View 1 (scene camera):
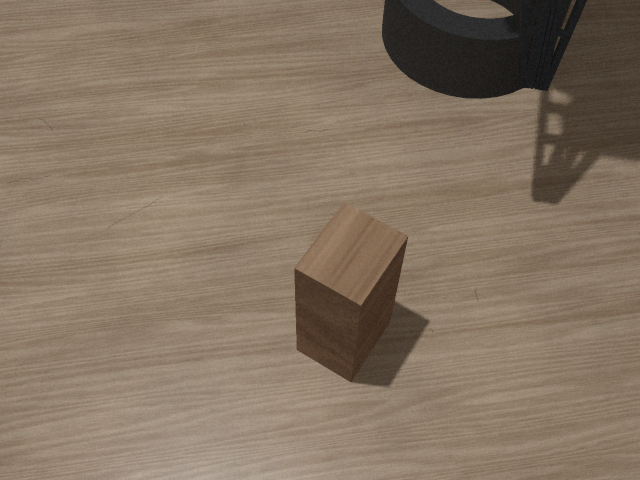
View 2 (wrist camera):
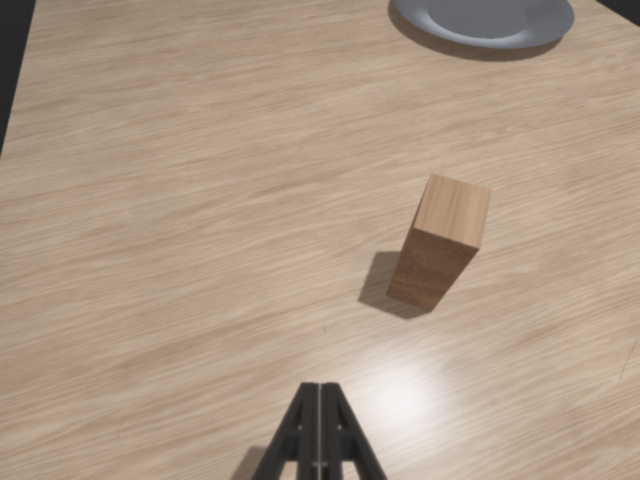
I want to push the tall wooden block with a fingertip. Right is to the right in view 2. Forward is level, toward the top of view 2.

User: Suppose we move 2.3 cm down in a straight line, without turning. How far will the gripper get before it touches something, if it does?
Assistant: All the way
